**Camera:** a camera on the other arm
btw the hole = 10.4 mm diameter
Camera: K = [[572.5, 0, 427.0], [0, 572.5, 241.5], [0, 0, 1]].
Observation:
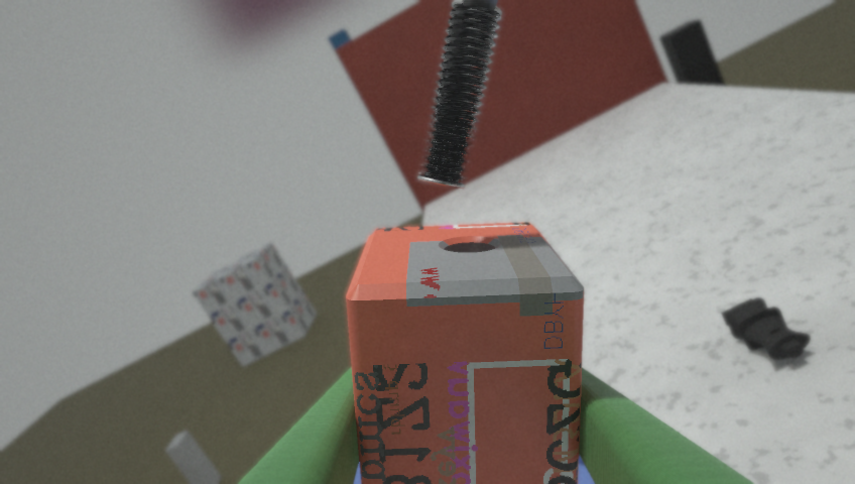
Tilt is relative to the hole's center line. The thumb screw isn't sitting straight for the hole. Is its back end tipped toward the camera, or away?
Away
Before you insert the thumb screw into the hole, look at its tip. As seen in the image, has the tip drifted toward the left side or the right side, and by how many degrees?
The left side, 13 degrees
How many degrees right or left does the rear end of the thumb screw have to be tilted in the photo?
13° left.
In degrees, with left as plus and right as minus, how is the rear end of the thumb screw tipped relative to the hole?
-13°
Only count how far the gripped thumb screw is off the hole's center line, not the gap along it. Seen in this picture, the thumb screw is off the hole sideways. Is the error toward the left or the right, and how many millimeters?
Toward the left, 5.3 mm
